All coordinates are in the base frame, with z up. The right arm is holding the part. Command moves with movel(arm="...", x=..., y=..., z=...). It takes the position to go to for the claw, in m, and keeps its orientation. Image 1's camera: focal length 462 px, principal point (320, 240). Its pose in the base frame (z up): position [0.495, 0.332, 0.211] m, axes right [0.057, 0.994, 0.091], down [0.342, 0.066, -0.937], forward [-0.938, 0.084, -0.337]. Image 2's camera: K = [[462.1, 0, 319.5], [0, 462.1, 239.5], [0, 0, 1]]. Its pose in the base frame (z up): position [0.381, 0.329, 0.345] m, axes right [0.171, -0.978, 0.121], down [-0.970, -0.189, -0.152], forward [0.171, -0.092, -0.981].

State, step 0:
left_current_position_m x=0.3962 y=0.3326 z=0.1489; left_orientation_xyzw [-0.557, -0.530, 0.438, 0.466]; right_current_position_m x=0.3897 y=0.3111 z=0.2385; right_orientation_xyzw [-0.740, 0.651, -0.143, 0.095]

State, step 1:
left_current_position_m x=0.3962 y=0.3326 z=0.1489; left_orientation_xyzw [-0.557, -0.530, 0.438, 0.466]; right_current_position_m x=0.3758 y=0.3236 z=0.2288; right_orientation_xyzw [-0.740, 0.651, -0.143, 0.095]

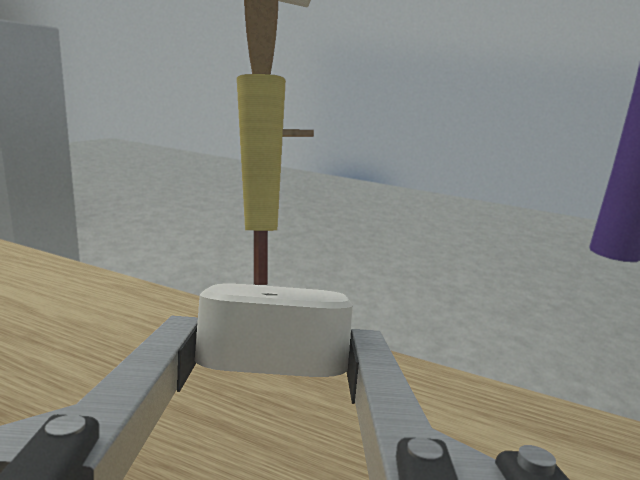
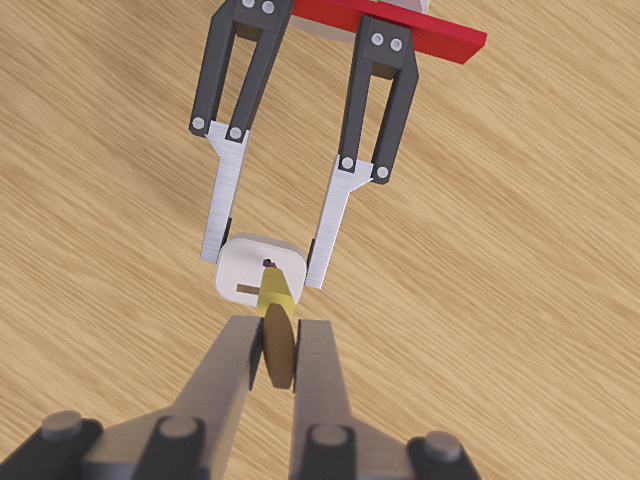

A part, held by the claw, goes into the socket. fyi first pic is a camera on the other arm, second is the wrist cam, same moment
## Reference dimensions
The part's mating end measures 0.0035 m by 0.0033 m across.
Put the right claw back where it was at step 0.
movel(arm="right", x=0.3897, y=0.3111, z=0.2385)
